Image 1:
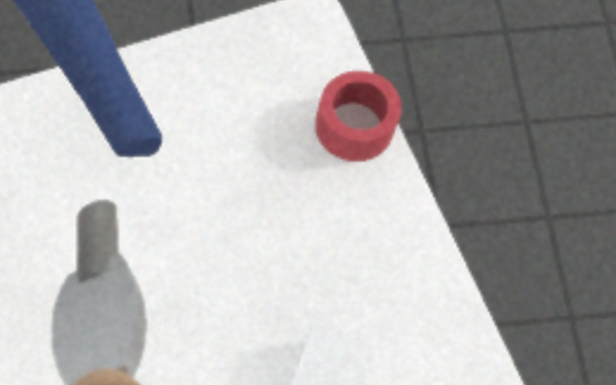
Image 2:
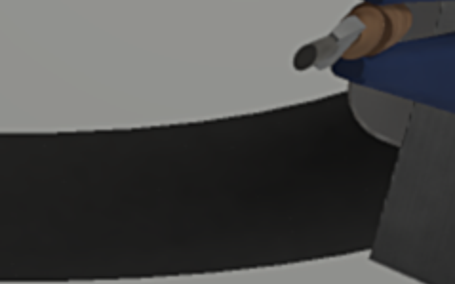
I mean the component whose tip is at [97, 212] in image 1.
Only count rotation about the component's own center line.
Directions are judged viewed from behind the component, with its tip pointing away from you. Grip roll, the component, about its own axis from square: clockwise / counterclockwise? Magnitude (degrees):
25° counterclockwise
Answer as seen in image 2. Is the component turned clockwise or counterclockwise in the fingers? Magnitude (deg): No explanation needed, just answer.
25° clockwise
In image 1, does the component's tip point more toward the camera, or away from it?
Away
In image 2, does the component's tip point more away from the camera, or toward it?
Toward
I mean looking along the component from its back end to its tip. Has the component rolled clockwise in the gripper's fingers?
No
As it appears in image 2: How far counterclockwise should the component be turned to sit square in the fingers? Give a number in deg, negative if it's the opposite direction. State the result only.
25
